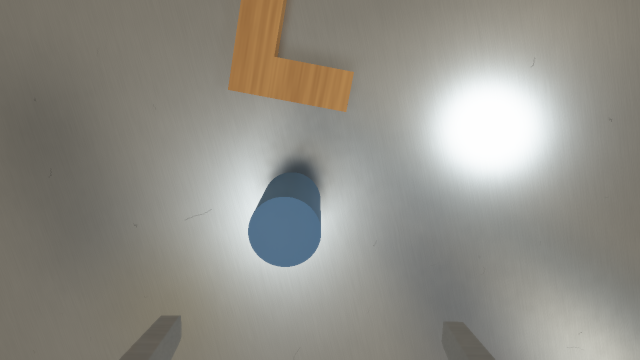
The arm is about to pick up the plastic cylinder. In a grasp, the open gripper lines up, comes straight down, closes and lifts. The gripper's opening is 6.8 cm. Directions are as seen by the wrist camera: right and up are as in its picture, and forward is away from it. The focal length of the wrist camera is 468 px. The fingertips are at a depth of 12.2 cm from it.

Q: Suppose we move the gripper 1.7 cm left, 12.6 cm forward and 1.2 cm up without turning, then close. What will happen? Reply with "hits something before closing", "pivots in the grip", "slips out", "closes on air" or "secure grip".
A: secure grip
